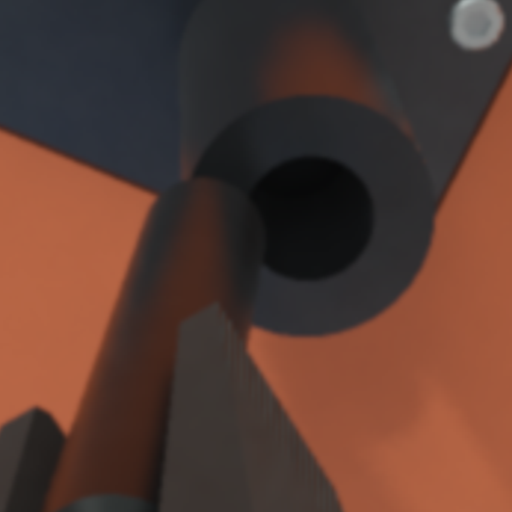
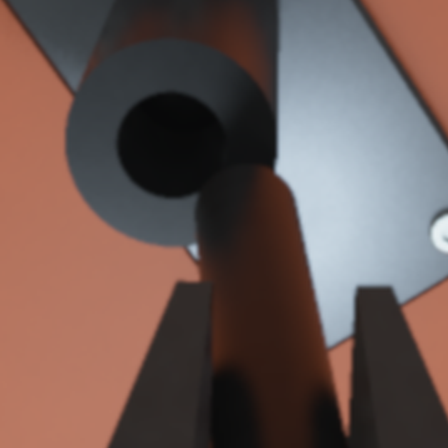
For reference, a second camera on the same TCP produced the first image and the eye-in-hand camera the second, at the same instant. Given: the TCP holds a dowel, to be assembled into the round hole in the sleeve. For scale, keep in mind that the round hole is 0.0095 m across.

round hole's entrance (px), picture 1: (309, 219)
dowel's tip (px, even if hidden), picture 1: (204, 233)
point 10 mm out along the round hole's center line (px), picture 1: (318, 265)
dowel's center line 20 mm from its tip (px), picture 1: (179, 331)
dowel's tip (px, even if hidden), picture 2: (245, 207)
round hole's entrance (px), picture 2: (171, 146)
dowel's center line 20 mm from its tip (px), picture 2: (260, 311)
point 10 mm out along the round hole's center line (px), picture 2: (164, 182)
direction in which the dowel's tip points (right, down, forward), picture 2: [-0.07, -0.49, 0.87]
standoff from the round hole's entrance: 4 mm
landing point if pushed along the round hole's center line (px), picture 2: (246, 193)
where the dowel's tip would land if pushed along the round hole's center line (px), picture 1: (203, 217)
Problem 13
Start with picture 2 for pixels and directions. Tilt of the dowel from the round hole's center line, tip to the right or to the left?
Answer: left
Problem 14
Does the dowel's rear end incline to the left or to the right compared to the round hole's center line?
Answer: right
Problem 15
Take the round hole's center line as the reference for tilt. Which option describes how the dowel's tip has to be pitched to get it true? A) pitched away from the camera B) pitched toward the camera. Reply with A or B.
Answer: A
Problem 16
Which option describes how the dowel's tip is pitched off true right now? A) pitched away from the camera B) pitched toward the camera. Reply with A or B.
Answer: B
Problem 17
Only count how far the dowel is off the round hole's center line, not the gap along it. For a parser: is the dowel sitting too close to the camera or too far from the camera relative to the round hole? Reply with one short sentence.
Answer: It is too far from the camera.
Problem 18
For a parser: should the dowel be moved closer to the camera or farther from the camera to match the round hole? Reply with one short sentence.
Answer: It should be moved closer to the camera.
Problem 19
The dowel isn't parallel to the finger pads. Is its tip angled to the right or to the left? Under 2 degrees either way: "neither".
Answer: left
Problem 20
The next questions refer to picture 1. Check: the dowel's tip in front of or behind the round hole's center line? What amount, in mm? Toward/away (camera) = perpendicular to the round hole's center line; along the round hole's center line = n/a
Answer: in front, 1 mm
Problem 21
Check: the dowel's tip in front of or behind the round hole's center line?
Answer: in front
